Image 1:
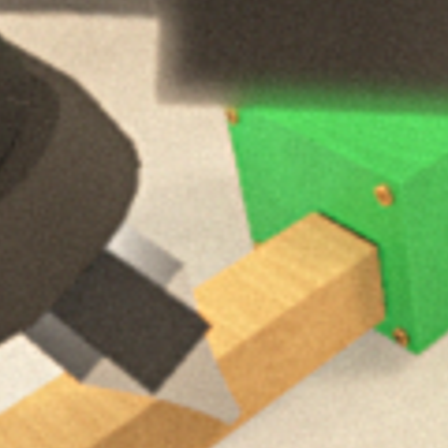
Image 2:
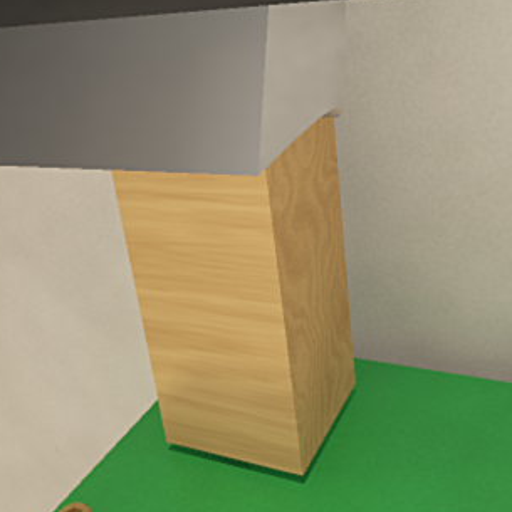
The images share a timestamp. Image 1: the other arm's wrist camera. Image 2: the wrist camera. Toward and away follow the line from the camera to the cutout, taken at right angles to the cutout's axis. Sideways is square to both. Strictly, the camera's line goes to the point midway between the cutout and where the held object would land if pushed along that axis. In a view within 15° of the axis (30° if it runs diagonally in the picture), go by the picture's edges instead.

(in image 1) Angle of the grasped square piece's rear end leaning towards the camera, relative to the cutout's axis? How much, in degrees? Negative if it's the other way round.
-0.1

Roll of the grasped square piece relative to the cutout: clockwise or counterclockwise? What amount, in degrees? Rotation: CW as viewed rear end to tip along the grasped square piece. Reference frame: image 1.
0.0°

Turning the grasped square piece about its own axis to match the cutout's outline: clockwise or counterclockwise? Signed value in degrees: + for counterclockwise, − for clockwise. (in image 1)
0.0
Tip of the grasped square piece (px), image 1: [349, 265]
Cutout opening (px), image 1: [353, 262]
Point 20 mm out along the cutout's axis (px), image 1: [303, 297]
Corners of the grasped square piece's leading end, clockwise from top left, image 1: [313, 212], [376, 248], [385, 318], [324, 281]
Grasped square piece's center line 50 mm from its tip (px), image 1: [215, 358]
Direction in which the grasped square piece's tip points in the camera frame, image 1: [0.67, -0.46, 0.58]
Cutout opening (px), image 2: [265, 418]
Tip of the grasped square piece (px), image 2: [264, 411]
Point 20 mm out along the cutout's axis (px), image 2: [252, 327]
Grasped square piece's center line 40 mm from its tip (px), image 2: [237, 216]
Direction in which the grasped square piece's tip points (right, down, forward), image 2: [0.13, 0.92, 0.37]
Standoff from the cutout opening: 1.7 mm
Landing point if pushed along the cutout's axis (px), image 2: [265, 418]
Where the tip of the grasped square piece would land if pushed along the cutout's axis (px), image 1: [353, 262]
